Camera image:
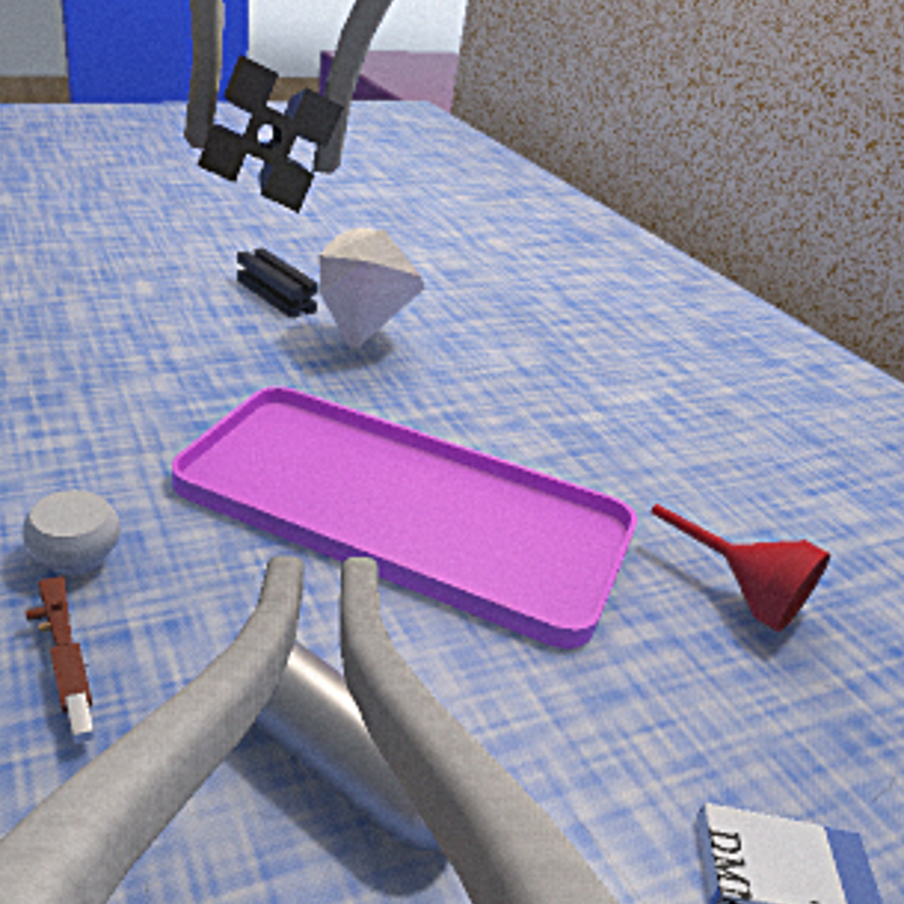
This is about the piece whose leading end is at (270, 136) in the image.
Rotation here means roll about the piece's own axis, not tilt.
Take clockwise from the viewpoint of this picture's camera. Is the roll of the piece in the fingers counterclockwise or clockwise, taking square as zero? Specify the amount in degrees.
14° clockwise
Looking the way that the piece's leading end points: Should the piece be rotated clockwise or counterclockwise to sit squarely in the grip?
Clockwise
